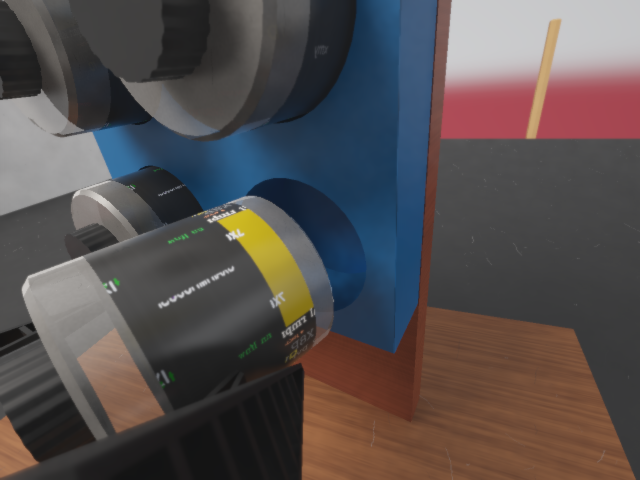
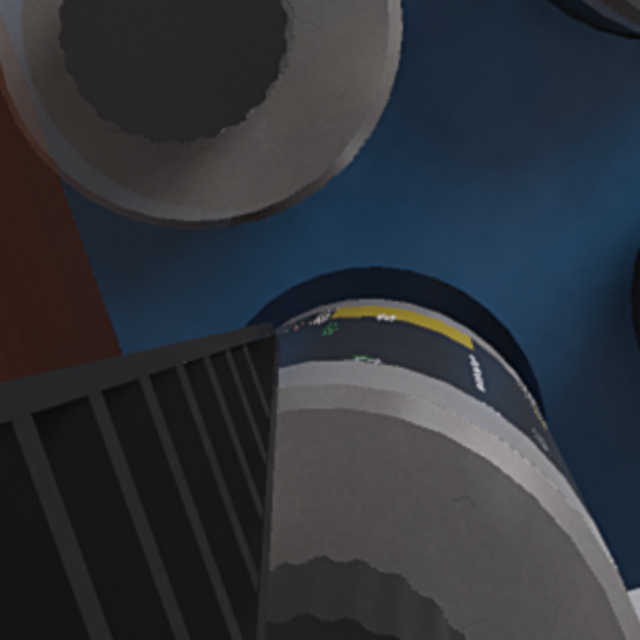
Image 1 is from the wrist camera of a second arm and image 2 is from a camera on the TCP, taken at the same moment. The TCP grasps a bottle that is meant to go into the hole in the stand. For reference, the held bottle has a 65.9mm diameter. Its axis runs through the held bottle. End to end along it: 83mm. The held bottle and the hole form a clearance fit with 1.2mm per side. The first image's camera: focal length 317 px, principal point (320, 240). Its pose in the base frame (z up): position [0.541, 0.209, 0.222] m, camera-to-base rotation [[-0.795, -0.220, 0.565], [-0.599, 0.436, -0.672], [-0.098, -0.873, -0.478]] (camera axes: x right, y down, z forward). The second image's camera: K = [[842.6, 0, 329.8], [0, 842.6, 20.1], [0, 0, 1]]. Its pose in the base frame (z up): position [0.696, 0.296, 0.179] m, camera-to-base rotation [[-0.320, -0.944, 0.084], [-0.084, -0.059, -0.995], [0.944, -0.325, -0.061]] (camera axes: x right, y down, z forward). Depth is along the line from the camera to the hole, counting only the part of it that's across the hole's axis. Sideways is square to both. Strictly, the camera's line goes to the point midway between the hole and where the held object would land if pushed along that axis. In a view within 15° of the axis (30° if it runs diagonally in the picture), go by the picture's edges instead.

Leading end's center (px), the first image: (278, 270)
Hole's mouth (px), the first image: (296, 250)
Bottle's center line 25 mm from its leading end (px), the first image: (225, 300)
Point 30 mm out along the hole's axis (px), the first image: (252, 288)
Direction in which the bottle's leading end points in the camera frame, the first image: [0.70, -0.39, 0.60]
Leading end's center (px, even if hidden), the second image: (375, 484)
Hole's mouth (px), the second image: (375, 433)
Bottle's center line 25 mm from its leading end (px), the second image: (365, 542)
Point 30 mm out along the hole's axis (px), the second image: (376, 530)
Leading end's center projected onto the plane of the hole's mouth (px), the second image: (374, 439)
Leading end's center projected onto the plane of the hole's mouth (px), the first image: (298, 252)
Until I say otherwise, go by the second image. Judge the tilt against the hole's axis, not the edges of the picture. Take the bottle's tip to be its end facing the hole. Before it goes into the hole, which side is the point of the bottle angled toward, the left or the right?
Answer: It's angled toward the right.
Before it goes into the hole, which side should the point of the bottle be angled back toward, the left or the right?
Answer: It should be angled back toward the left.
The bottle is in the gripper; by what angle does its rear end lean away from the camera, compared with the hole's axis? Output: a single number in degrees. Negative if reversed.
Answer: -13.3
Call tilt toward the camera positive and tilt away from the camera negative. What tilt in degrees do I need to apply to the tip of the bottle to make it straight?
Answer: +13.3°
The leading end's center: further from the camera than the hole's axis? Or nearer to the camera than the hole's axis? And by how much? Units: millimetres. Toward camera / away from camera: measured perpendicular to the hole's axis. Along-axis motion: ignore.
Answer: 1.3 mm further
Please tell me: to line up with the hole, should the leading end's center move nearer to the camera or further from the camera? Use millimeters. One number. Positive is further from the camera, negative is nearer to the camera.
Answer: -1.3
